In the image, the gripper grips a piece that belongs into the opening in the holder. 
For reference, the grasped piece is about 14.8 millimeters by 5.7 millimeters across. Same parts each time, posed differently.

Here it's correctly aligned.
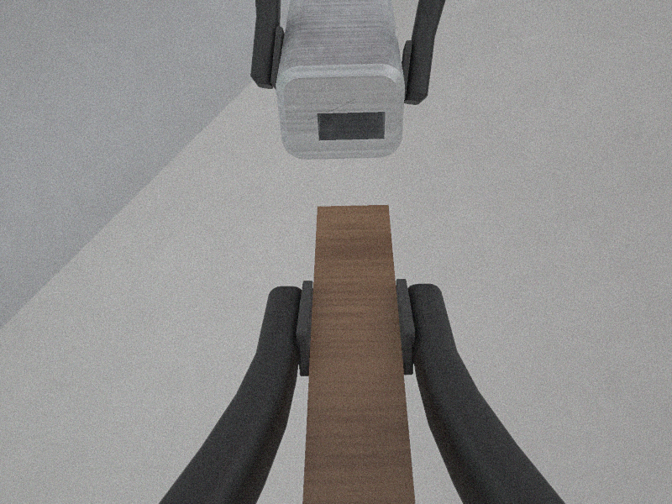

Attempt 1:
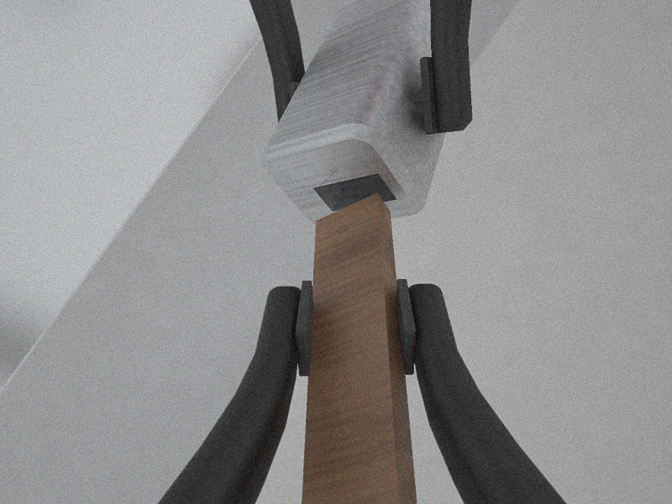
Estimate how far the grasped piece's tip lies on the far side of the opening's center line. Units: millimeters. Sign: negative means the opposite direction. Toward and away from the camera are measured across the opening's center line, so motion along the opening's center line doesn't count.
+2.2

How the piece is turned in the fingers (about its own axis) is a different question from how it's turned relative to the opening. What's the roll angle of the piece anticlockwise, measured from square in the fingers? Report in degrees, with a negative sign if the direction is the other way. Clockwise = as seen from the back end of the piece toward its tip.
+29
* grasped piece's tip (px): (352, 215)
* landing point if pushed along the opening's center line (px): (358, 202)

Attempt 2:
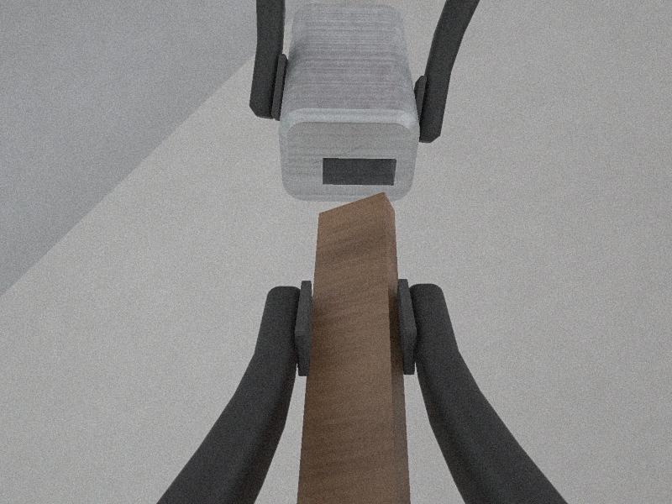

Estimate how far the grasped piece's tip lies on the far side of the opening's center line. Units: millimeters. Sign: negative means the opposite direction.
-3.3

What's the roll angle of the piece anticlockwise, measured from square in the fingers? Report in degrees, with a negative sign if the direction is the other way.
+23
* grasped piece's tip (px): (356, 211)
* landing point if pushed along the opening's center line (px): (355, 161)

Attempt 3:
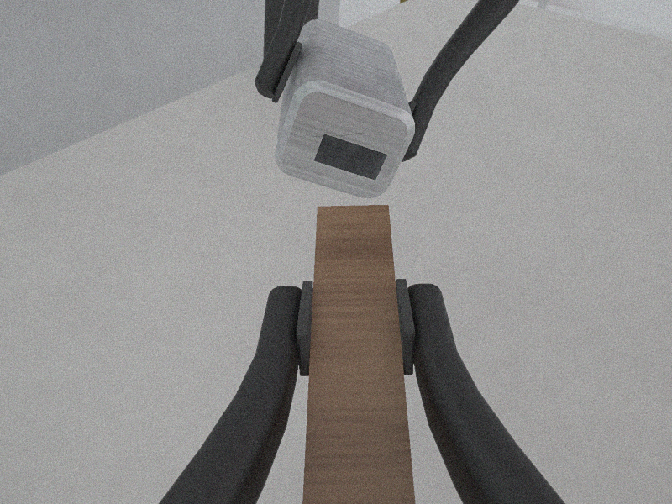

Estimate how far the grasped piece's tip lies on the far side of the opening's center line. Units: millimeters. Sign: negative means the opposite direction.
-1.5

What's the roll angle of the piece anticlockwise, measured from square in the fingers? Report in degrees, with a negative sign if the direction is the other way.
0
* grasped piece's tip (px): (353, 215)
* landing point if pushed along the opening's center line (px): (347, 152)

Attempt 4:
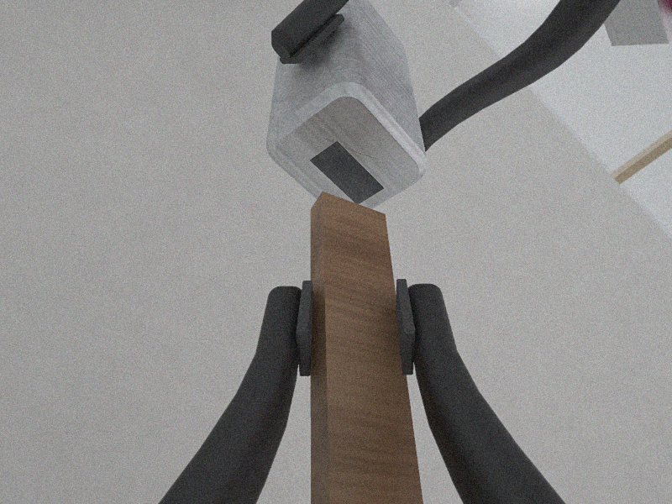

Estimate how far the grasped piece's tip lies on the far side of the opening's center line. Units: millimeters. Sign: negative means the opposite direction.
+0.2

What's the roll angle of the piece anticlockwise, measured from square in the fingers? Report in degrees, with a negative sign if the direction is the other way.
-29
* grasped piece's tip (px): (347, 211)
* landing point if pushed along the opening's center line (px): (346, 175)

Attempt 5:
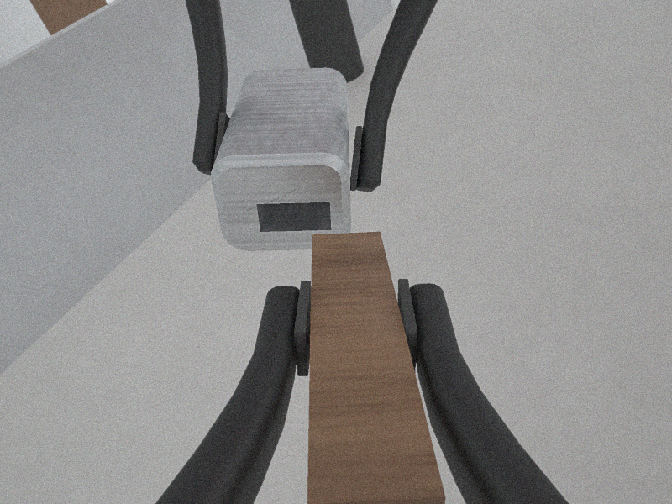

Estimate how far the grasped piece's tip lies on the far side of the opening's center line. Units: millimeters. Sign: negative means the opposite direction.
-1.2

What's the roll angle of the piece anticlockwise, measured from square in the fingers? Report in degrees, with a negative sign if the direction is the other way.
0
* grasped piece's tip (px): (346, 244)
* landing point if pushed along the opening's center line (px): (345, 215)

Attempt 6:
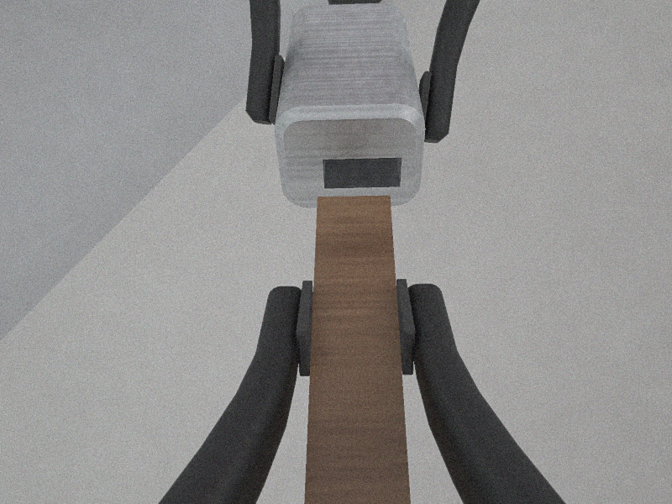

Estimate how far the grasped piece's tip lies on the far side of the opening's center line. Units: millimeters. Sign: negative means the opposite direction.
+0.4

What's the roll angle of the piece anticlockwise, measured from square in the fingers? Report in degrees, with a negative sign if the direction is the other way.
0
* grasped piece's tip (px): (353, 205)
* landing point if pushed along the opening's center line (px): (353, 175)

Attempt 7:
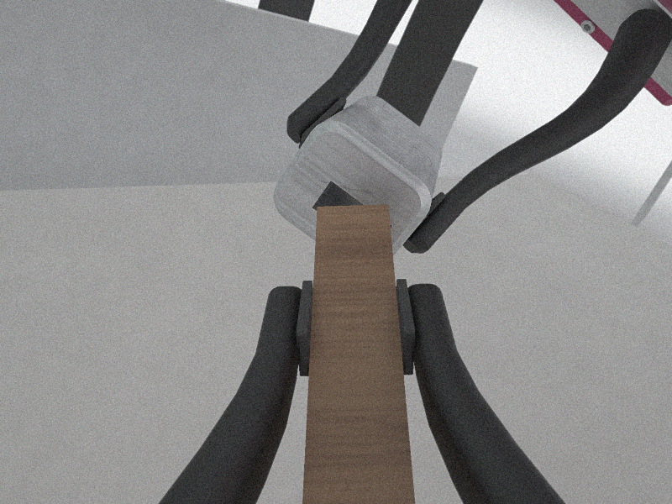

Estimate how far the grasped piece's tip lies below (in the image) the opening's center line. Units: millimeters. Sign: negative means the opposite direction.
-2.8

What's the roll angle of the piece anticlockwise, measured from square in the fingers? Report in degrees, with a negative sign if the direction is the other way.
+1
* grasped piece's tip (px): (353, 215)
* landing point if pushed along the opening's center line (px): (359, 205)
